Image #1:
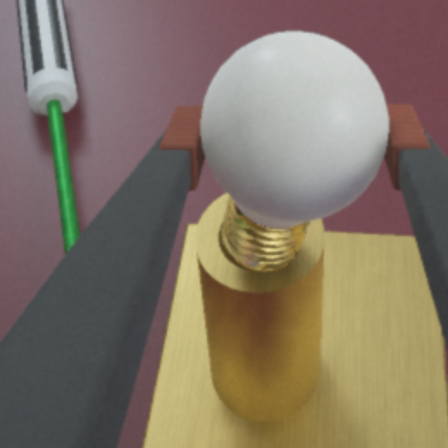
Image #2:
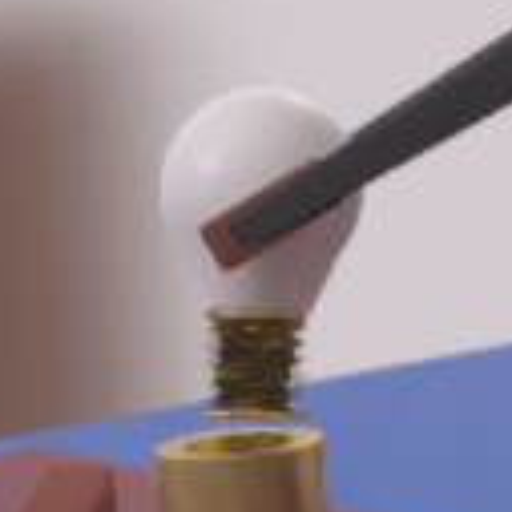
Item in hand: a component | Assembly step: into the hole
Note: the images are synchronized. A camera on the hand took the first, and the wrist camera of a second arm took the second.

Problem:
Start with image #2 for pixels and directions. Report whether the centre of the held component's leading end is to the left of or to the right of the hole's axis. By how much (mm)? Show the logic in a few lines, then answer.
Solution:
Lower end at (252, 419), hole at (238, 442)
Gap along the axis ≈ 3.5 mm
Pushed straight in, it lands at (254, 441)
Its miss has a component of 15.9 px right
Scale that way ≈ 6.31 px/mm
Offset = 15.9 / 6.31 = 2.5 mm
Answer: right, 2.5 mm

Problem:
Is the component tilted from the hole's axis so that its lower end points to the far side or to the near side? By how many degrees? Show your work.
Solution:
If it were straight, the component would be seen about 80° from end-on
It's seen about 91° from end-on
Its tail end leans 91 - 80 = 11° to the far side, so its lower end points to the near side
Answer: near side, 11°

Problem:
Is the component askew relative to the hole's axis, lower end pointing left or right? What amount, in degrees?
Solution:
left, 7°

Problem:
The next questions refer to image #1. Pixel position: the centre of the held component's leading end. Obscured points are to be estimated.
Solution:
(261, 234)

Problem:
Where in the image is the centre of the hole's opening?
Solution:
(260, 235)

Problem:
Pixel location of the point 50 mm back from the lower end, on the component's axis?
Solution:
(309, 77)

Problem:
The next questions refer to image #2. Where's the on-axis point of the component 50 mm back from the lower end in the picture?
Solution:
(265, 110)

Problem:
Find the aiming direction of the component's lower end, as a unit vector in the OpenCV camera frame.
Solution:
[-0.03, 0.99, -0.13]

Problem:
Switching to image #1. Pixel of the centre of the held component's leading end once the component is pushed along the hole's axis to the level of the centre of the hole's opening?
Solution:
(262, 245)

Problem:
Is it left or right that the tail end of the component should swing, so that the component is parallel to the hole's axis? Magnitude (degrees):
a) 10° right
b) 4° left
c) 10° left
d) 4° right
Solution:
c

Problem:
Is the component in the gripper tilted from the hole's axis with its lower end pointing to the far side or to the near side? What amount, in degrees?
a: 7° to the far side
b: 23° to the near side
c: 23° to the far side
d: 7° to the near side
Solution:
a

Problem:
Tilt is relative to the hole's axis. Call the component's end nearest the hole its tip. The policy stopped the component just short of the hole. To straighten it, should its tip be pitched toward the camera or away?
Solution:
Its tip should be pitched toward the camera.
